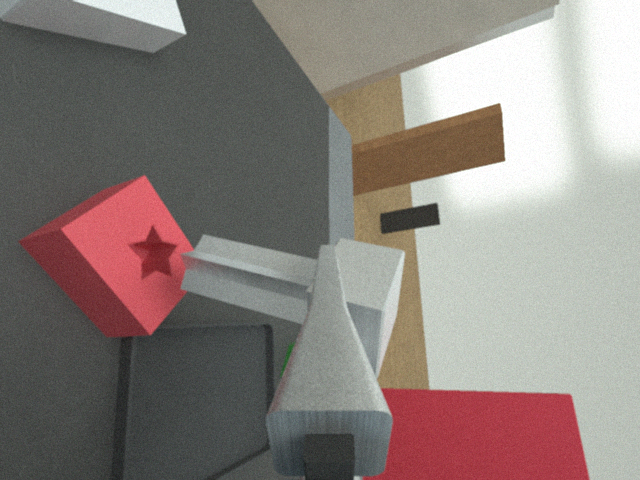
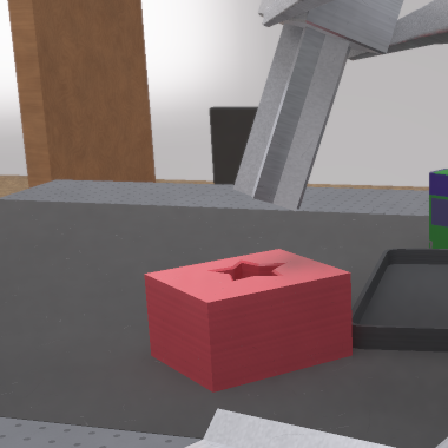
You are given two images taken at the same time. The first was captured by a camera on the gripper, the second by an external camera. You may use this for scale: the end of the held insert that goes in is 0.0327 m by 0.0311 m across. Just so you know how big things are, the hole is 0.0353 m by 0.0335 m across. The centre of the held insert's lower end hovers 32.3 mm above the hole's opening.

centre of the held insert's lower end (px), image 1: (197, 264)
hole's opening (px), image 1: (156, 254)
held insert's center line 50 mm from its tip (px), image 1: (275, 283)
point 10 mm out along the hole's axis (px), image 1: (167, 251)
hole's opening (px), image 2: (250, 269)
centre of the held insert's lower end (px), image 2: (268, 200)
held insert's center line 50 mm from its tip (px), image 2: (301, 95)
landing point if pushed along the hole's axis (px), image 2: (271, 269)
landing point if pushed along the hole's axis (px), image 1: (158, 270)
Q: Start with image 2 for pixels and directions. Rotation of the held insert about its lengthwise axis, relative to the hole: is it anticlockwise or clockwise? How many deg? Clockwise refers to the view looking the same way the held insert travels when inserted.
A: clockwise, 3°
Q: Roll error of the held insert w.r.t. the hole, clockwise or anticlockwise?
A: clockwise
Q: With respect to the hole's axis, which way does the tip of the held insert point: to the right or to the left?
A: left
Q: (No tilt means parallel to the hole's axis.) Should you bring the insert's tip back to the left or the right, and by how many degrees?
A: The right, 20°
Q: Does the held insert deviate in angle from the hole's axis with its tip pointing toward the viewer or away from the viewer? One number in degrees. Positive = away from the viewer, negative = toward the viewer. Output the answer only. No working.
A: -6
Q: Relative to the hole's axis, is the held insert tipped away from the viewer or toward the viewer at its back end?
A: away
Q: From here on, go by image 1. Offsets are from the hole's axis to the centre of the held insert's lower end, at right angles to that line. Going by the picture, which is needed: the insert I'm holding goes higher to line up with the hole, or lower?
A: higher
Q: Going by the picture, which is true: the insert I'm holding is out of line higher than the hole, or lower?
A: lower
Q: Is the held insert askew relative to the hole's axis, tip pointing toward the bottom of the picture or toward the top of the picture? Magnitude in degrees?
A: up, 20°
